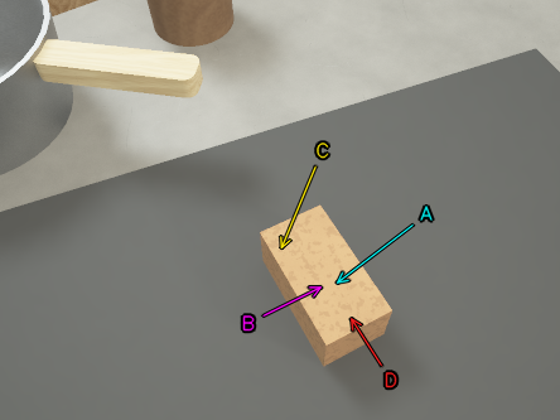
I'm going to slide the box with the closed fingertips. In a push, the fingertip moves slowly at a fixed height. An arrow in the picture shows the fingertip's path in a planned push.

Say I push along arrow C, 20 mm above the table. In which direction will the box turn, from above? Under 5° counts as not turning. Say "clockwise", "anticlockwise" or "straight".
anticlockwise
